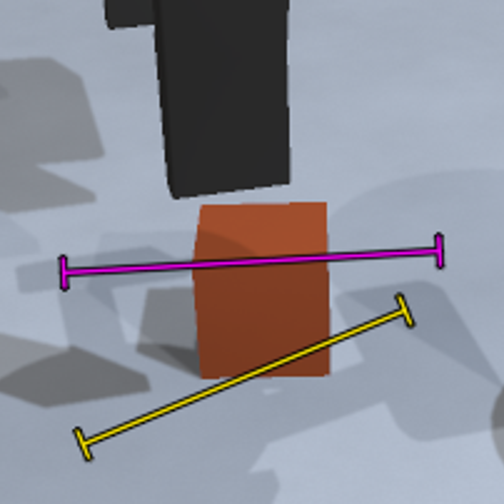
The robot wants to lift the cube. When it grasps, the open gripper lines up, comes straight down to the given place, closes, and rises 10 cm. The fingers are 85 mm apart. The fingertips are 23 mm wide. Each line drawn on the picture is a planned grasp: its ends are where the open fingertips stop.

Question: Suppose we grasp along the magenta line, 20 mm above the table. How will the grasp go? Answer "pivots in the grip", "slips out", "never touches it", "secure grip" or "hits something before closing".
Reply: secure grip
